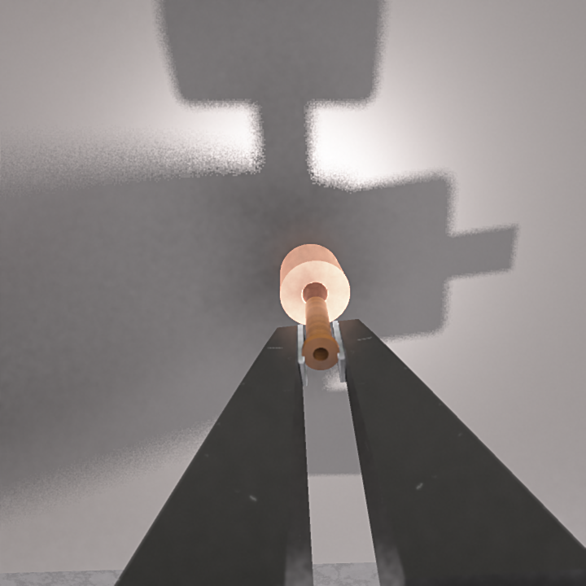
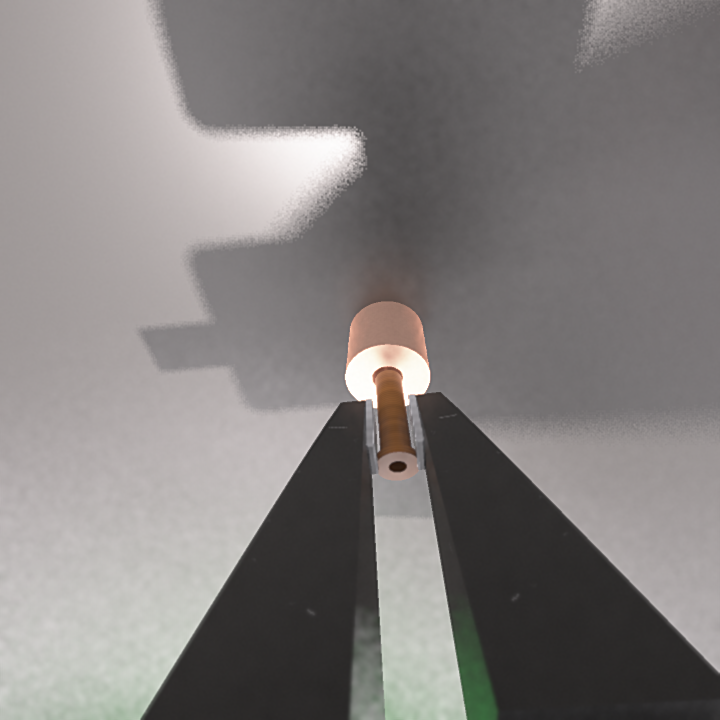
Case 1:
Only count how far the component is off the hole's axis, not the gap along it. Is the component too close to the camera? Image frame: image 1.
No.
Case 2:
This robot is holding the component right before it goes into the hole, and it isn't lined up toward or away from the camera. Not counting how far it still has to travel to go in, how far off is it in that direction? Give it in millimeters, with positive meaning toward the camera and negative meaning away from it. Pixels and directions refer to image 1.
-3 mm
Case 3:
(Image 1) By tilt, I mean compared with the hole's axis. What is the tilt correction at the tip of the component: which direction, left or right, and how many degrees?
Left, 2.8°
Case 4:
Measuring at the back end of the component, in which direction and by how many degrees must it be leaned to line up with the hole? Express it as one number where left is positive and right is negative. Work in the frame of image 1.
-2.8°
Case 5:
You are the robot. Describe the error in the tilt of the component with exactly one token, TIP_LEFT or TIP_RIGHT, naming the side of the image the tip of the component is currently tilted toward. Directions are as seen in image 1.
TIP_RIGHT
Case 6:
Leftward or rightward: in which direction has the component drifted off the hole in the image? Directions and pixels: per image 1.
Leftward
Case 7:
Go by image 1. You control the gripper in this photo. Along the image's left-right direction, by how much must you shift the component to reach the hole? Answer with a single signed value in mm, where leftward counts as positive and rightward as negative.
-1 mm
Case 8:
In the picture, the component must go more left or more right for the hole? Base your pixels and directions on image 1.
More right
